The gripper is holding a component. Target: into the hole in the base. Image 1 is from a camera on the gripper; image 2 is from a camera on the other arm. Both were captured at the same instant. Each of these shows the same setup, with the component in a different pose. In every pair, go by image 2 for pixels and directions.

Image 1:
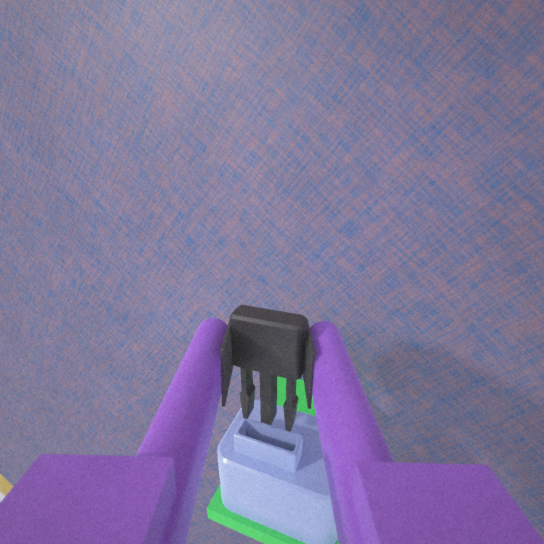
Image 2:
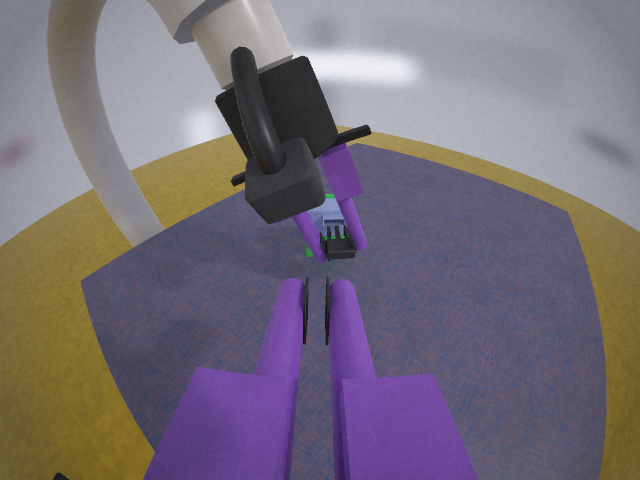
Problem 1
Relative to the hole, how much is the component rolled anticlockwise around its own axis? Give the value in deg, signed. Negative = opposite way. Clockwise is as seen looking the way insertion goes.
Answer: 1

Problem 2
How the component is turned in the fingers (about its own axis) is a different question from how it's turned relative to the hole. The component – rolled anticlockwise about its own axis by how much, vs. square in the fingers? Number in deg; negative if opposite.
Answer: -19

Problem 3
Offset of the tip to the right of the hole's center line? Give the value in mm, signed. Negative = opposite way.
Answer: 1

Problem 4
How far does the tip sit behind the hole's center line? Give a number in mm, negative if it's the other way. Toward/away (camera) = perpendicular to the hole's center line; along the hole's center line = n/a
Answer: 6

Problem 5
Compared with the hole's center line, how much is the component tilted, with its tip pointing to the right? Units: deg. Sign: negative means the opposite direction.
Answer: 0
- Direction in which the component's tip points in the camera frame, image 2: [-0.05, -0.59, 0.81]

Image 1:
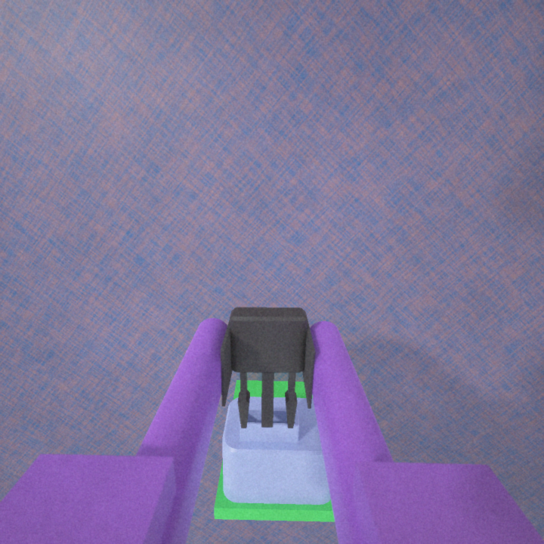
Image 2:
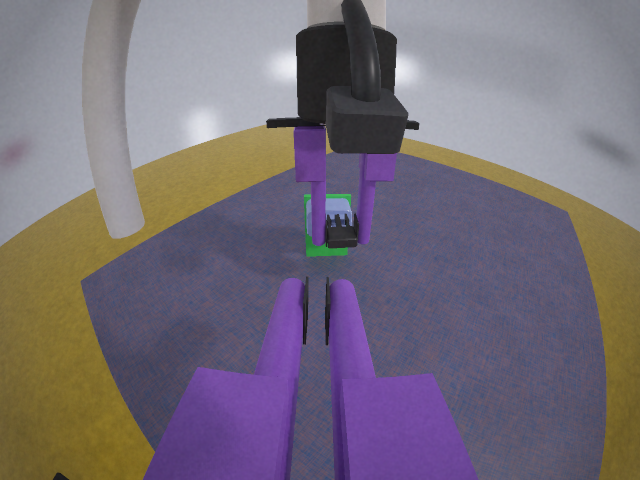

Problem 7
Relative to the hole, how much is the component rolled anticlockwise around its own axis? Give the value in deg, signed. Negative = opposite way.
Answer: 1

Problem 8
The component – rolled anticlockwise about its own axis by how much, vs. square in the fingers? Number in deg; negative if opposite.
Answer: 1

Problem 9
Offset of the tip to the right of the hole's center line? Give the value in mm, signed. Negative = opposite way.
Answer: 3

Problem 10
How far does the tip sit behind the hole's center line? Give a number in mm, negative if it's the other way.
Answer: -11

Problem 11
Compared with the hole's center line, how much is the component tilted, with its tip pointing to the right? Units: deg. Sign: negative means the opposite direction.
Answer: -1
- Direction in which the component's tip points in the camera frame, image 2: [-0.06, -0.58, 0.81]
